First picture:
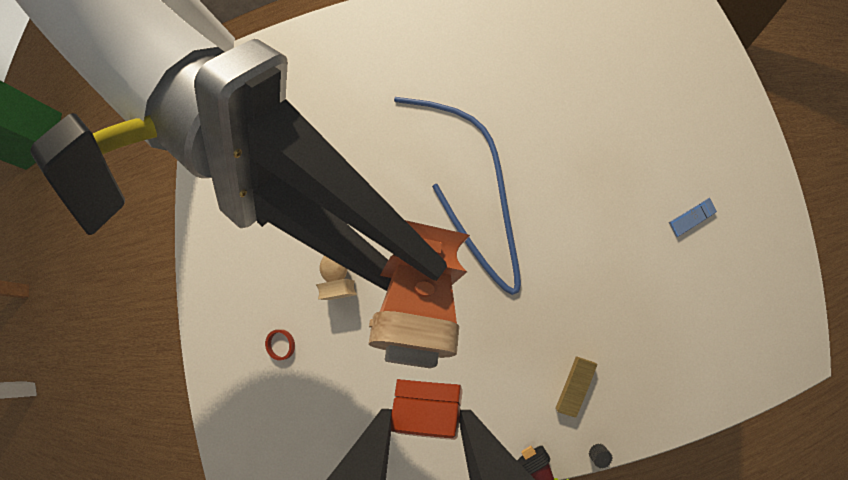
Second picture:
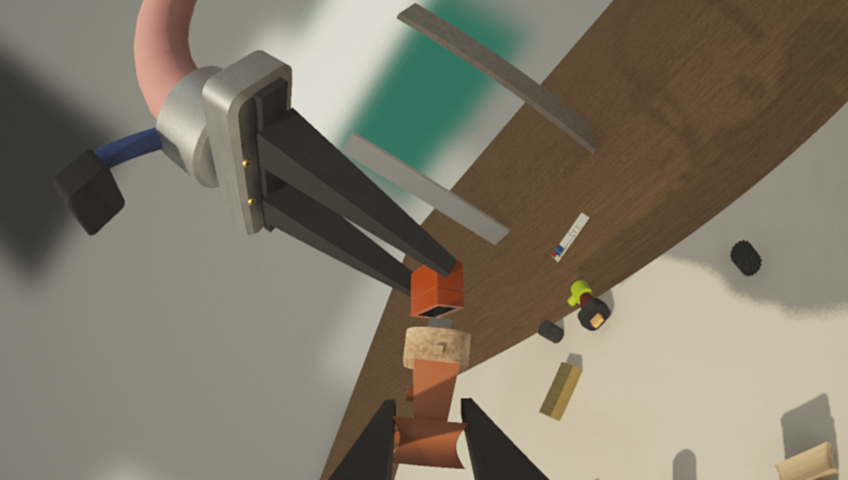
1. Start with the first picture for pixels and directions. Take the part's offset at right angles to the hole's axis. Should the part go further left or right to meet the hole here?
right
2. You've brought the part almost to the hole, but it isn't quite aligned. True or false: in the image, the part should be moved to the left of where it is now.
False
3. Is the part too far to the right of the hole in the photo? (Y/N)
N
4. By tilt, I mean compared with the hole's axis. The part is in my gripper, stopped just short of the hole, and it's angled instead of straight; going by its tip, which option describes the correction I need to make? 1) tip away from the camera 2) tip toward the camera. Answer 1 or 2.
2
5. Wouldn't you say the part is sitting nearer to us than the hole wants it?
Yes
